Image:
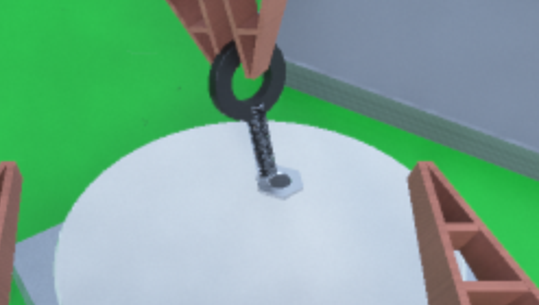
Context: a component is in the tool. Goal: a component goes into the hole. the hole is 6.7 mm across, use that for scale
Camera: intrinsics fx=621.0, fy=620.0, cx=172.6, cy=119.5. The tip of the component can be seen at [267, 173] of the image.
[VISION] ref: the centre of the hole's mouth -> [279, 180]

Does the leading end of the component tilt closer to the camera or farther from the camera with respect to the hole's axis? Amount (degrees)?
6° closer
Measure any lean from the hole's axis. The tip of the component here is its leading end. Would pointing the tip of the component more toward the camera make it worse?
Yes
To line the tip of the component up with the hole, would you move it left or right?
right
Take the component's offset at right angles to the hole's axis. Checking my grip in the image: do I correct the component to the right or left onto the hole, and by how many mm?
Right, 3.6 mm
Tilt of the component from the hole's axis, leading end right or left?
right
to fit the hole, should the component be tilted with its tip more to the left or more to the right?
left
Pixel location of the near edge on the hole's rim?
[279, 187]
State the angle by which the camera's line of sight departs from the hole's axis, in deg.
50
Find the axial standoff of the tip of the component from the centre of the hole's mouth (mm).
2.7
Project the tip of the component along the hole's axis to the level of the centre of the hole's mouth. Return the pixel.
[267, 180]
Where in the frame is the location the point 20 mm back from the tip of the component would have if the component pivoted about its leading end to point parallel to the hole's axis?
[266, 118]
